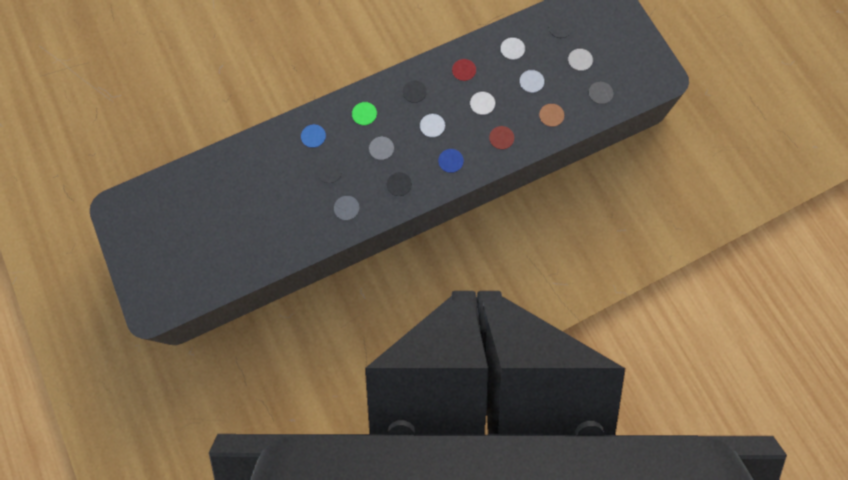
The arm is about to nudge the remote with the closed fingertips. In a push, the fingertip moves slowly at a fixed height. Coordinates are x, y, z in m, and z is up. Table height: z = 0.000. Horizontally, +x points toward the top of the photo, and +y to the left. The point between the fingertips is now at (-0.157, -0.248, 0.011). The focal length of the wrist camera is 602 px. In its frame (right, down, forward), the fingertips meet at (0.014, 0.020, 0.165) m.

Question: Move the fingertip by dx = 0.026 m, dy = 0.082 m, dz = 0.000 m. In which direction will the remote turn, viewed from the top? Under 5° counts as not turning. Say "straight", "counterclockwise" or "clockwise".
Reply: clockwise

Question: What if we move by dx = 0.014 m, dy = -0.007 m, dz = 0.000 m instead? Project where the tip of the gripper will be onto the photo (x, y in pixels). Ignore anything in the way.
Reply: (499, 263)
